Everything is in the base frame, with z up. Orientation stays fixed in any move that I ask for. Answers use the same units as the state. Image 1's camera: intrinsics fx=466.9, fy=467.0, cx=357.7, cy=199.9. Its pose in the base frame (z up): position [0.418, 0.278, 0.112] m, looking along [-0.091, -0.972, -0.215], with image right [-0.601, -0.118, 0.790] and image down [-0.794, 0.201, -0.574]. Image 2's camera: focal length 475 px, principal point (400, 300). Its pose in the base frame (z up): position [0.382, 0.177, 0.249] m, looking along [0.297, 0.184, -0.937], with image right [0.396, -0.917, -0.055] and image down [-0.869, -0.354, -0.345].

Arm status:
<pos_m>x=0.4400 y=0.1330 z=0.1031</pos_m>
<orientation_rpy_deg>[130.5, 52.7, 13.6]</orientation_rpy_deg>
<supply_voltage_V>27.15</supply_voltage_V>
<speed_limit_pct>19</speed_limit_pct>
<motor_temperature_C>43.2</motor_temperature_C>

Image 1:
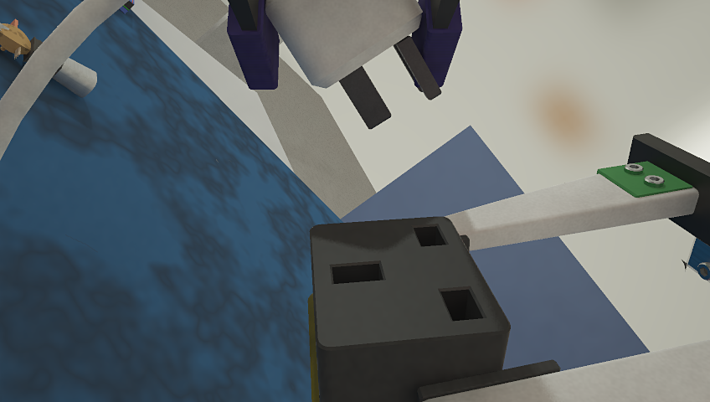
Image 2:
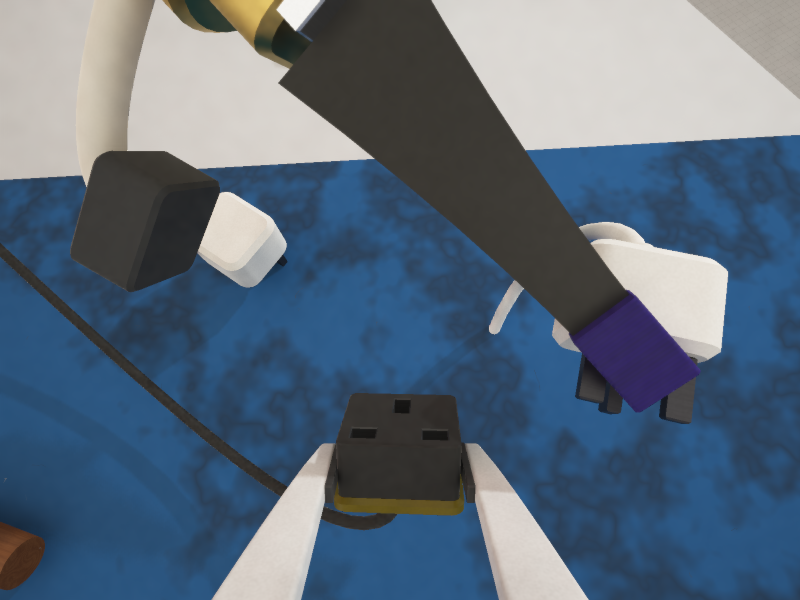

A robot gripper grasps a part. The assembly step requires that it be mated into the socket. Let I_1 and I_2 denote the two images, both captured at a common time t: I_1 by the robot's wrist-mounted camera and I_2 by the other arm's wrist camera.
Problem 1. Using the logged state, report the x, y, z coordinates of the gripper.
x=0.4400 y=0.1330 z=0.1031
